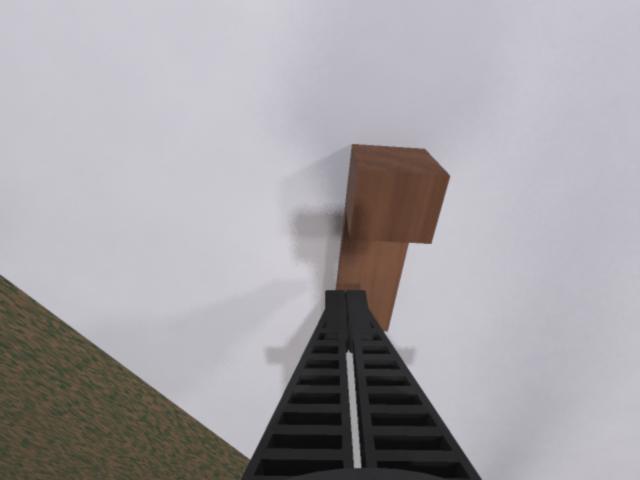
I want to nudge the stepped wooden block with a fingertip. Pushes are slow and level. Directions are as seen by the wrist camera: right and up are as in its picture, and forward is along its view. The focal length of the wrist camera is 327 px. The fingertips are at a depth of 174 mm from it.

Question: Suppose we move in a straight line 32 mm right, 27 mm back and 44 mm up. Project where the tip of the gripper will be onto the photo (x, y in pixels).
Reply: (420, 209)

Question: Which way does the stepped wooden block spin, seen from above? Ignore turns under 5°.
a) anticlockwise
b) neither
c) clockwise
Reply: b
